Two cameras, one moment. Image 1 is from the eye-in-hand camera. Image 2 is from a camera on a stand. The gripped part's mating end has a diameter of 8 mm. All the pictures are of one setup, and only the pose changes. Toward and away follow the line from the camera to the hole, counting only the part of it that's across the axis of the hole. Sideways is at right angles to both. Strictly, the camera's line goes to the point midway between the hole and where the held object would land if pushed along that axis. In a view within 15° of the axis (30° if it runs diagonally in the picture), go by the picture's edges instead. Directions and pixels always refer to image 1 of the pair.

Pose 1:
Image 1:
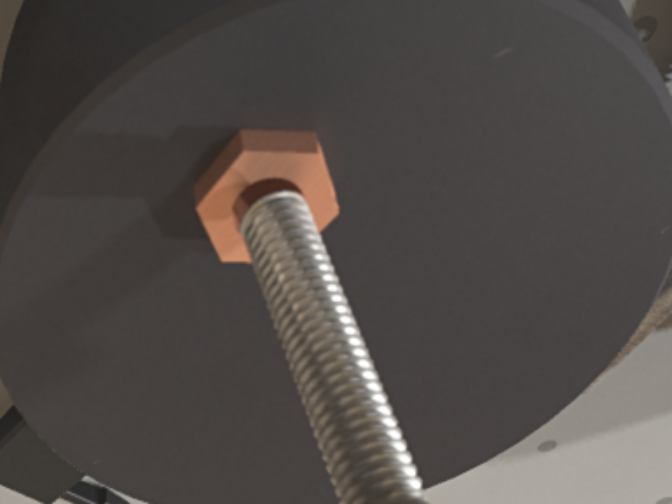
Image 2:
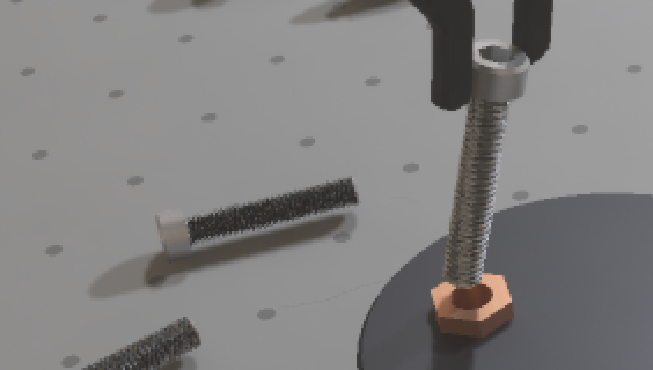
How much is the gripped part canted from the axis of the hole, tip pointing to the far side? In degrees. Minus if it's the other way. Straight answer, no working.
-10
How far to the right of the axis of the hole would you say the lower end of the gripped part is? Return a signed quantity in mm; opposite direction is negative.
0
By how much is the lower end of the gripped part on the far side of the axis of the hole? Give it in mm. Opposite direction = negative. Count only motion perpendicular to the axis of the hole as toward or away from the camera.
-2

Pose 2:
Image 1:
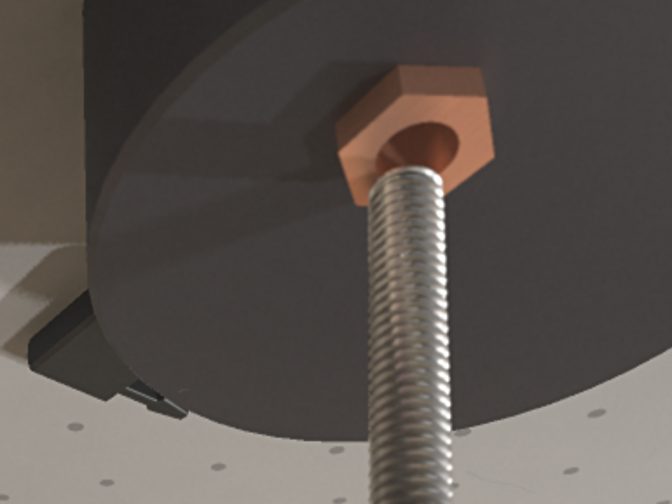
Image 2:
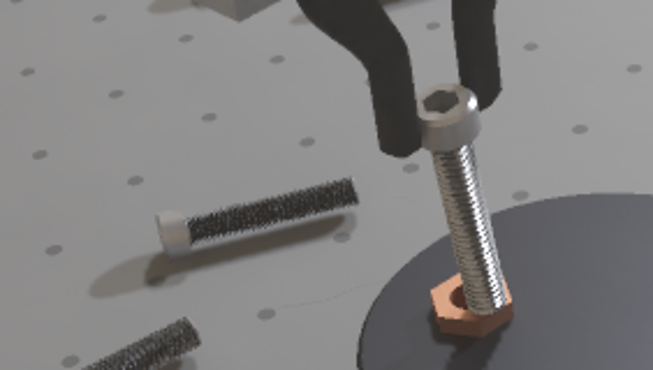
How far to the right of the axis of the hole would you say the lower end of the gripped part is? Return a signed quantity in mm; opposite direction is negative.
-2
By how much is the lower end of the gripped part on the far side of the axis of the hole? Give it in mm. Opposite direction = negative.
+4
